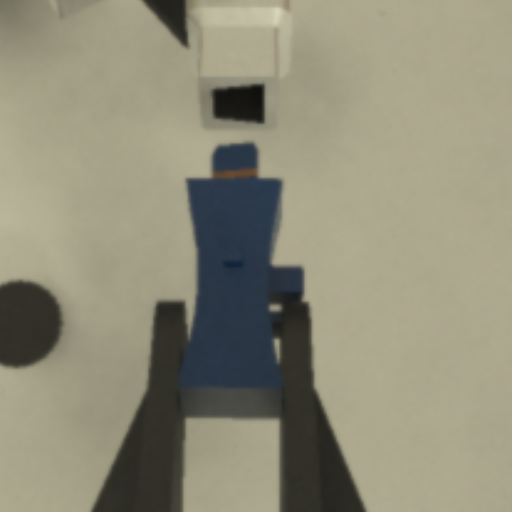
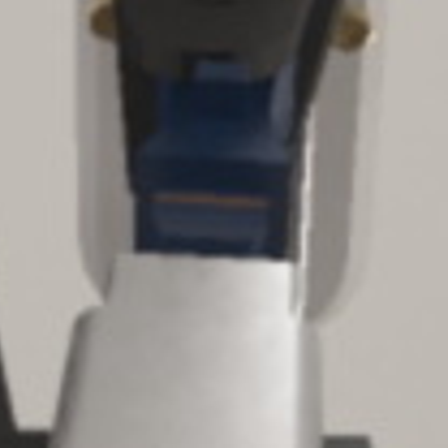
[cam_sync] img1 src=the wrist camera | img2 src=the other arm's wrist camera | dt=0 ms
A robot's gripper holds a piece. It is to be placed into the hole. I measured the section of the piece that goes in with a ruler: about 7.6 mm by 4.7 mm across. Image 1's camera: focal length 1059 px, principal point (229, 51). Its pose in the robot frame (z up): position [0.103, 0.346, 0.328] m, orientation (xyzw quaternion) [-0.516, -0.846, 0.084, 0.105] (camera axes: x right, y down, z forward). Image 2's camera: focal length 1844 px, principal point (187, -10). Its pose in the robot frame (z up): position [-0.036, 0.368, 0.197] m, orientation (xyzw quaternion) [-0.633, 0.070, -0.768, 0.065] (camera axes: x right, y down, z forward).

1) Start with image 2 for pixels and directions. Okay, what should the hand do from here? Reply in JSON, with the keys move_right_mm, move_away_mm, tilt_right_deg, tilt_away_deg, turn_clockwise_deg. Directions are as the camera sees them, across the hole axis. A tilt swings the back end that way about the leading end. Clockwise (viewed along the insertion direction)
{"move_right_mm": 0.0, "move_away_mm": -0.2, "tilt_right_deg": 0, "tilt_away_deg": 0, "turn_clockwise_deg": 0}
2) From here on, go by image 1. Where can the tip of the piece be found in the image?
(236, 155)
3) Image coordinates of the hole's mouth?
(238, 104)
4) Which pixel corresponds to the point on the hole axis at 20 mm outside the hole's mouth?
(235, 281)
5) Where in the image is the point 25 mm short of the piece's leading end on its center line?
(231, 397)
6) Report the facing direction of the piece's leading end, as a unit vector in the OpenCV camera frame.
[0.02, -0.84, 0.55]
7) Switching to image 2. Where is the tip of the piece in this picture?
(207, 261)
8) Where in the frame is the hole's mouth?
(201, 314)
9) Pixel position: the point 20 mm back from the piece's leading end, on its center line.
(222, 114)
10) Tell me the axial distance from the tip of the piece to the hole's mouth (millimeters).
6.2 mm
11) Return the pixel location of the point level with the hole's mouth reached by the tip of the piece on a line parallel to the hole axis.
(201, 317)
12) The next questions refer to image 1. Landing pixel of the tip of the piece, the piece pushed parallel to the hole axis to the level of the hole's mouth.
(236, 104)
